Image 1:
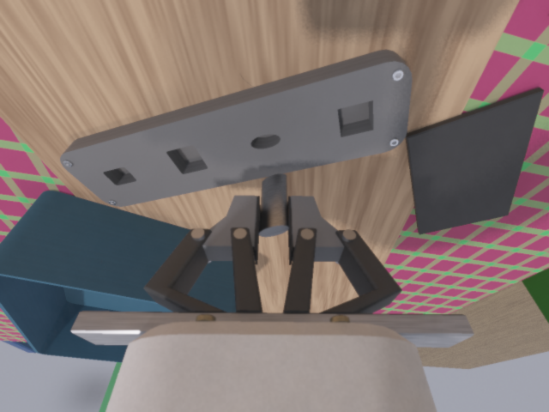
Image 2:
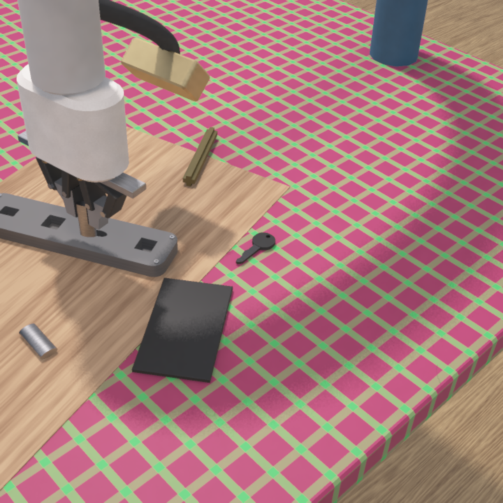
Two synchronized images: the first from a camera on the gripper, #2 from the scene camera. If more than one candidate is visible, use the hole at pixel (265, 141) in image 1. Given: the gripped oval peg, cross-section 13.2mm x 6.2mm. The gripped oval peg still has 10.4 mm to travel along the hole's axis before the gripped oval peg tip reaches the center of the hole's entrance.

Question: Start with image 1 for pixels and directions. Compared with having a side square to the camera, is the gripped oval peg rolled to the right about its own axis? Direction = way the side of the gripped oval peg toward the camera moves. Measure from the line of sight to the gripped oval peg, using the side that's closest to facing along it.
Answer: no

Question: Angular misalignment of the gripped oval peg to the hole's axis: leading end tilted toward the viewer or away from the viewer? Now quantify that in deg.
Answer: 0°

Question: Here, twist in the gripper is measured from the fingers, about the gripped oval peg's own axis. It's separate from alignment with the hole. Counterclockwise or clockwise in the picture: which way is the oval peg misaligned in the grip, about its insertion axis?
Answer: counterclockwise

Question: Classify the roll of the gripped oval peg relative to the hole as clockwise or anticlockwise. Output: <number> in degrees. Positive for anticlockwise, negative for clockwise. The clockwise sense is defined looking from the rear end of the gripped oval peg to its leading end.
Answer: 10

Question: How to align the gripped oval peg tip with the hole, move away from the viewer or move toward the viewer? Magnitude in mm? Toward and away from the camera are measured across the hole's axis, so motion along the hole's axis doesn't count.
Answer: 14.1 mm toward

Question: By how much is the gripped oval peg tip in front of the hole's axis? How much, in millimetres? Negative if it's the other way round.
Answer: -14.1

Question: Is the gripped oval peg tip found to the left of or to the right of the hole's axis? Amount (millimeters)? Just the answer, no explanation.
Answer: 4.9 mm right

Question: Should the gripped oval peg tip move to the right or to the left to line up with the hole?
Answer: left
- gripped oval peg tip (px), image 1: (274, 179)
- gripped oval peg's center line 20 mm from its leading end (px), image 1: (273, 212)
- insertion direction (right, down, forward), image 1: [0.02, -0.76, 0.65]
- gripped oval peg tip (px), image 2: (88, 234)
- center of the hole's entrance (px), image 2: (98, 233)
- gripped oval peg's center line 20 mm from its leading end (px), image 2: (85, 214)
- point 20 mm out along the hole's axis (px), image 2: (96, 213)
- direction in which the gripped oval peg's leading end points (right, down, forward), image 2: [-0.04, 0.75, 0.66]
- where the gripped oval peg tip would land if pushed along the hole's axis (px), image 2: (90, 244)
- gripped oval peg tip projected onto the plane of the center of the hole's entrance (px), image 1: (274, 165)

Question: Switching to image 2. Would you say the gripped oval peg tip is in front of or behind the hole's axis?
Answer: in front

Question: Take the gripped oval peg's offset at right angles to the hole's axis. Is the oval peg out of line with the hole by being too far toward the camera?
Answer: Yes
